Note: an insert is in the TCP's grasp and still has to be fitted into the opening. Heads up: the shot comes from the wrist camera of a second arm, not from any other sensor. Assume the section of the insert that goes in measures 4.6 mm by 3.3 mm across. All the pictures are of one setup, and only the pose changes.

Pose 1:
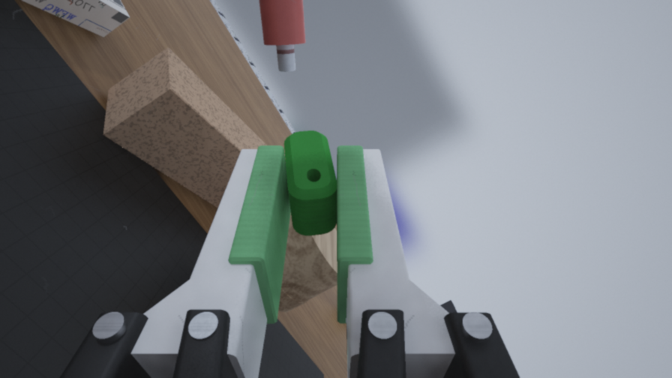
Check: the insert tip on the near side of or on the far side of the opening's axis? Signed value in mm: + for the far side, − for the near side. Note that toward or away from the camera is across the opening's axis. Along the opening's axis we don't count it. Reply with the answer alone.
-0.3

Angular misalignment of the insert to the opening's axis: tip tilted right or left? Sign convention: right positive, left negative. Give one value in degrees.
0

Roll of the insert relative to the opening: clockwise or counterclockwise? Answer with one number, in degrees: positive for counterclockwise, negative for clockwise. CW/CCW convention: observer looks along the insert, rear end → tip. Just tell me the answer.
0
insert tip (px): (287, 70)
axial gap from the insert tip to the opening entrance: 28.5 mm

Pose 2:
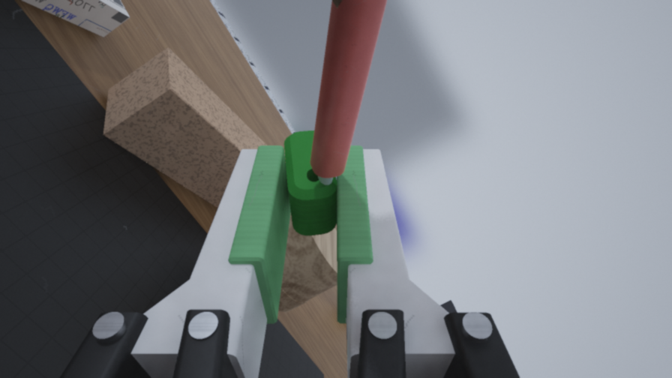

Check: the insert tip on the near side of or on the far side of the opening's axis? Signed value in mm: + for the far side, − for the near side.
-2.7

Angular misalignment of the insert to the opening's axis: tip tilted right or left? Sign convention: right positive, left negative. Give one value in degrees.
-7

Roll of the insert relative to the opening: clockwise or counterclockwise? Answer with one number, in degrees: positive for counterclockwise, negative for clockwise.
13
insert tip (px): (324, 178)
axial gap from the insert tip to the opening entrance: 1.5 mm

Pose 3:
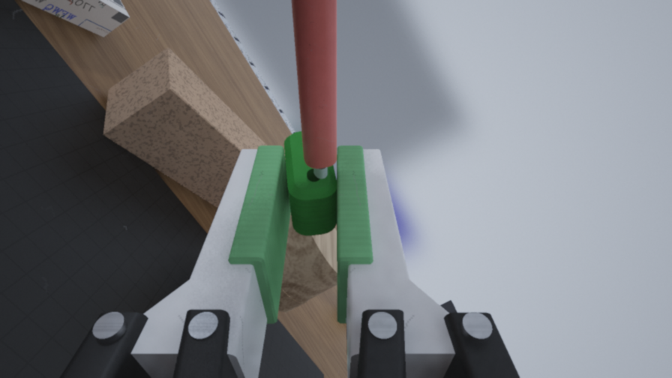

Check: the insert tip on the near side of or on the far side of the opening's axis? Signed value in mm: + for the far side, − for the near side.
0.4

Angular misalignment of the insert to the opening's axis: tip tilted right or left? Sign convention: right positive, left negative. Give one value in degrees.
0

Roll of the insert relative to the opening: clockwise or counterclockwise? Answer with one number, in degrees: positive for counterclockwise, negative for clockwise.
8
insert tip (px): (320, 173)
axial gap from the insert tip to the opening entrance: 0.3 mm

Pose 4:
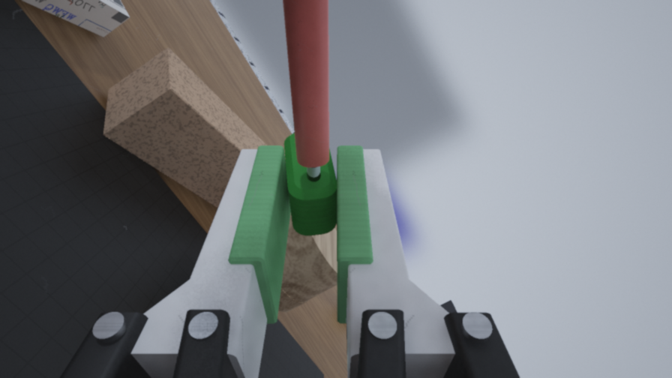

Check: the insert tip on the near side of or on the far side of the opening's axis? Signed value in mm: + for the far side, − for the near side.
0.0

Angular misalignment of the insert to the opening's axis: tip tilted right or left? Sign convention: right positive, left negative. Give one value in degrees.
0

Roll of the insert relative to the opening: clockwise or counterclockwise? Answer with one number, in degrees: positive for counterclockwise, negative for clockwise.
0
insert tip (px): (313, 171)
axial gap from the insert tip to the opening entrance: 1.4 mm
